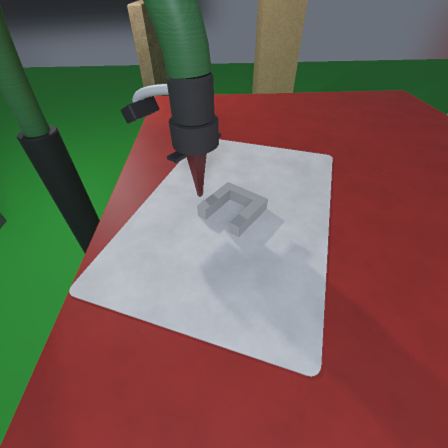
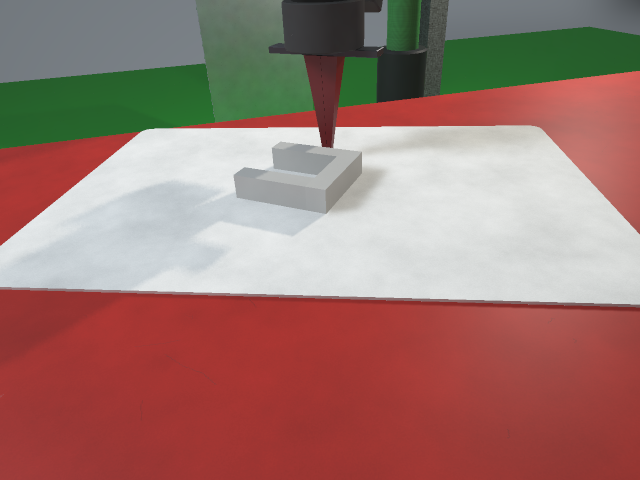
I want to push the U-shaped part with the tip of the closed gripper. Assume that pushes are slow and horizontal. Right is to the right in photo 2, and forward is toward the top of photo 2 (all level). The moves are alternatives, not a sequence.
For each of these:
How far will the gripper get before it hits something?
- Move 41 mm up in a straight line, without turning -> All the way
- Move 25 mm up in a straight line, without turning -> All the way
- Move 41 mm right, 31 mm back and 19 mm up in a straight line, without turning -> All the way
